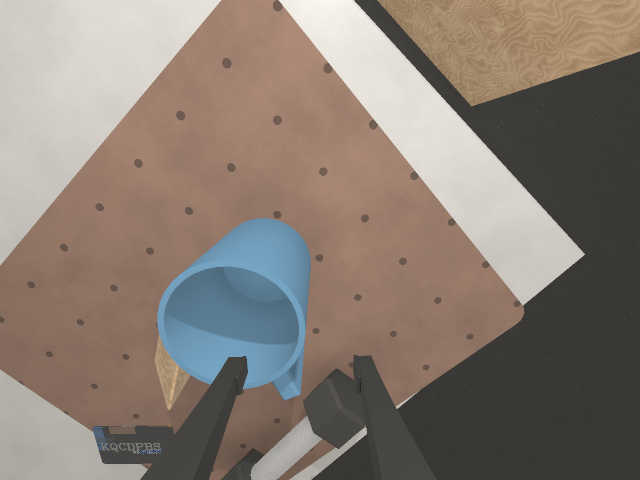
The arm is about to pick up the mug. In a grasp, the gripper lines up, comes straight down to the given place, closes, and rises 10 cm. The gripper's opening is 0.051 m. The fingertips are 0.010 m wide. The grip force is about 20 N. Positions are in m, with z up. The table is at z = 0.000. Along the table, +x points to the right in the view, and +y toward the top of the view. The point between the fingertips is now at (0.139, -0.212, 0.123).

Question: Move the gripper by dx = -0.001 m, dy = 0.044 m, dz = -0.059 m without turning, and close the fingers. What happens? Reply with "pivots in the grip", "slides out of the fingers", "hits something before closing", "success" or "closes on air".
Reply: hits something before closing

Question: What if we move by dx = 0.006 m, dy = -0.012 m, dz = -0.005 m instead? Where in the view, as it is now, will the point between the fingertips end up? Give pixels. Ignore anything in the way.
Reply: (312, 375)

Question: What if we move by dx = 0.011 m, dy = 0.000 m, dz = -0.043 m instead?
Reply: (321, 315)
